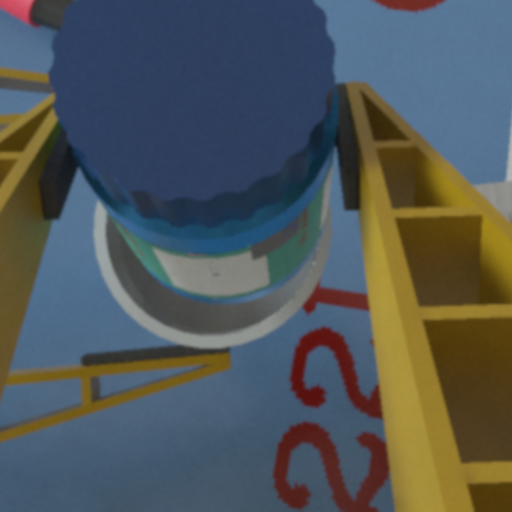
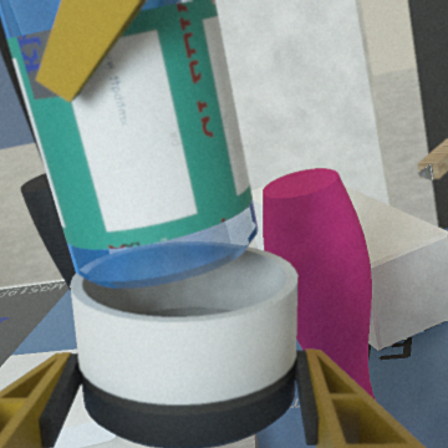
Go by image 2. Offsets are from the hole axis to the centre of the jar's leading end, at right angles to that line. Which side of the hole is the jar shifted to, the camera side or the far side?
The far side, 2.9 mm.
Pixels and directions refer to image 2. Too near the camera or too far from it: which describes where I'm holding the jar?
Too far from it.
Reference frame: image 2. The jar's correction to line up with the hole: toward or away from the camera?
Toward
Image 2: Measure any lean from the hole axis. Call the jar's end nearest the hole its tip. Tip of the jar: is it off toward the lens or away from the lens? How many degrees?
Toward the lens, 2°
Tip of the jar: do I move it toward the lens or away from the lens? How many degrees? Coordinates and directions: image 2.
Away from the lens, 2°
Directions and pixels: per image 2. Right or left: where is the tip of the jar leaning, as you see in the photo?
right
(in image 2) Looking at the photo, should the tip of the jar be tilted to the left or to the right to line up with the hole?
To the left.
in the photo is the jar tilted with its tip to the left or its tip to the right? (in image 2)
right
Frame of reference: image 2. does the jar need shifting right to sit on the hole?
yes
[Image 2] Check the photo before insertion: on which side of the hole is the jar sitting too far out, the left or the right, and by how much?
The left, 2.6 mm
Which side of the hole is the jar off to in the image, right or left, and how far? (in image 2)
Left, 2.6 mm
